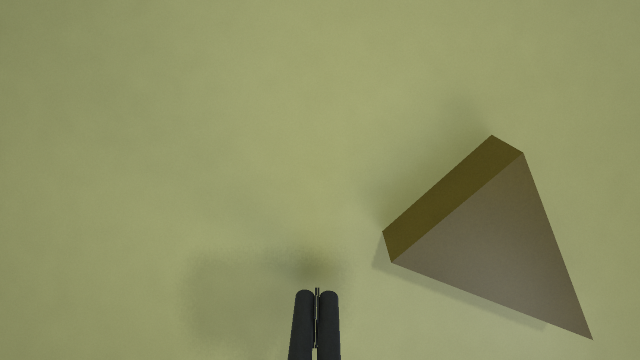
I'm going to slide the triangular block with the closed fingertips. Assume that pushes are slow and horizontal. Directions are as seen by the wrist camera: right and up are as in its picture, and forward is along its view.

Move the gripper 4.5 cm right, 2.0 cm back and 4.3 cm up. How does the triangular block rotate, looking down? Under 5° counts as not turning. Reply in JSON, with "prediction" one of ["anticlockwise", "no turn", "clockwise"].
{"prediction": "clockwise"}
